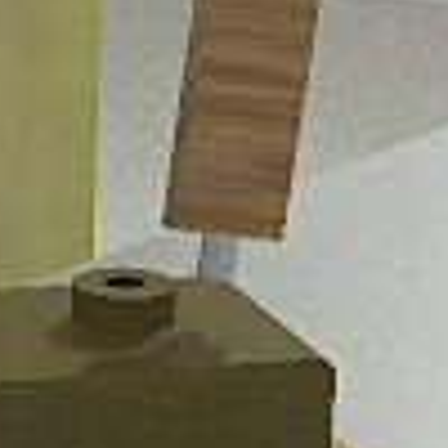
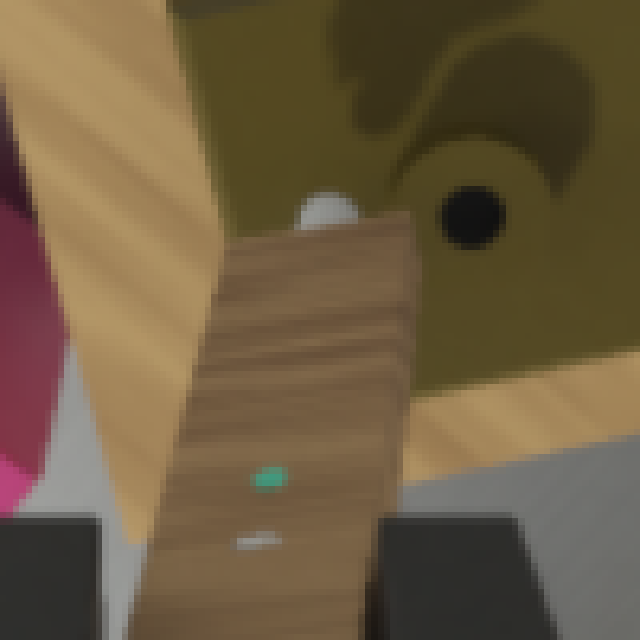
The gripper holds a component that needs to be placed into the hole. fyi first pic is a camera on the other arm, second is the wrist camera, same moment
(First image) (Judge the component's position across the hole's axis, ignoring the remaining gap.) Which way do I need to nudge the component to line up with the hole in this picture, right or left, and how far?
Left, 9.7 mm

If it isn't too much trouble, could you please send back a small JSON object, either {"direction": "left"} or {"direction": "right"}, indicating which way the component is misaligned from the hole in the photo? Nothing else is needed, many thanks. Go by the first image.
{"direction": "right"}

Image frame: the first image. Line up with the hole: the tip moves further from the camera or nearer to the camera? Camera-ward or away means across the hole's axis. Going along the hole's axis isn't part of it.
Nearer

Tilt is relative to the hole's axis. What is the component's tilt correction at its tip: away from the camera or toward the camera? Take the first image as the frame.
The tip needs 10° away from the camera.

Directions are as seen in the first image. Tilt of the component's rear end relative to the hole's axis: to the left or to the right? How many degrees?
6° right
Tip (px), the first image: [215, 277]
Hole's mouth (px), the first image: [124, 282]
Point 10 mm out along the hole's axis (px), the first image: [128, 191]
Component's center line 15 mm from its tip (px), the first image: [236, 138]
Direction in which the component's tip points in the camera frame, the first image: [-0.13, 0.96, 0.23]
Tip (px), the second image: [330, 220]
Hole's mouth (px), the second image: [472, 217]
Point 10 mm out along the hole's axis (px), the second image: [487, 265]
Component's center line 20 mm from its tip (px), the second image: [303, 372]
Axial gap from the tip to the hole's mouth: 0.6 mm
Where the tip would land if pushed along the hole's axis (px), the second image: [329, 218]
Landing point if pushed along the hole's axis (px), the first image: [215, 282]
